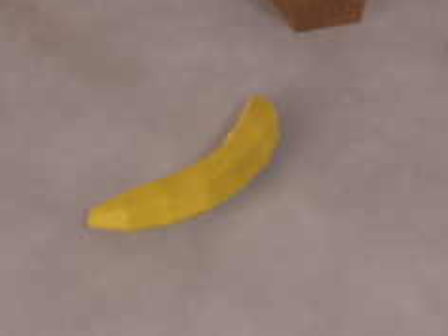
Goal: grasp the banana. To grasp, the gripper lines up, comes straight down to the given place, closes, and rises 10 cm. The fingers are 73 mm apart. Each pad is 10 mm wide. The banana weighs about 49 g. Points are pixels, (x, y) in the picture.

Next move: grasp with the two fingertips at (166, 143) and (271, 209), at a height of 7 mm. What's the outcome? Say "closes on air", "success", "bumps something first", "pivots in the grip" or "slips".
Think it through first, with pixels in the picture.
Way in: clear.
The fingers overlap it by 17 mm from their tips.
Width at the pads: 27 mm
Once gripped, the pads press on it about 5° from head-on.
Weight: about 49 g
Center of mass: (213, 167), 8 mm horizontally from the middle of where it's gripped
The pads can hold that.
Answer: success
